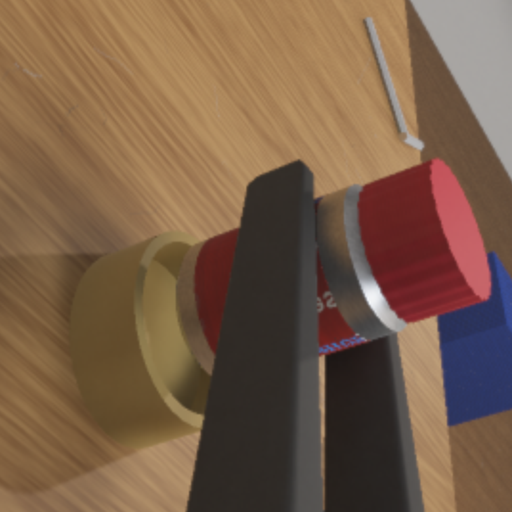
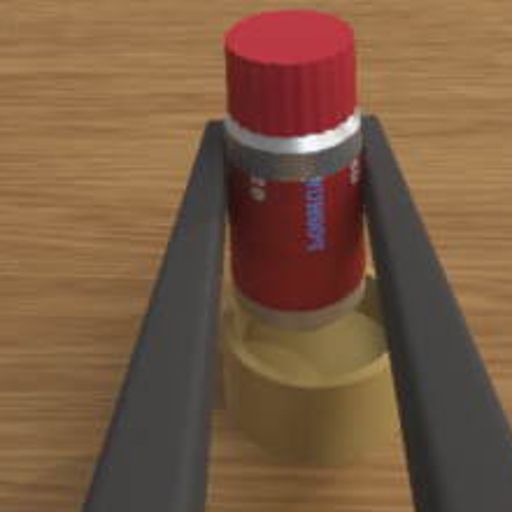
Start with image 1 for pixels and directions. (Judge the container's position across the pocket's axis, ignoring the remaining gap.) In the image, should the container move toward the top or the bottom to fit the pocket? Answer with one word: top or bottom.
bottom
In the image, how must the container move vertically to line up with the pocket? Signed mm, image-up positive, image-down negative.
-0.9 mm
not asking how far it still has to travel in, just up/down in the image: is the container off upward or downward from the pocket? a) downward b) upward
b
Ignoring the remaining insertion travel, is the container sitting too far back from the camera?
No.
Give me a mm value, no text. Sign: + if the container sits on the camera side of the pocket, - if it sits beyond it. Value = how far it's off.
3.2
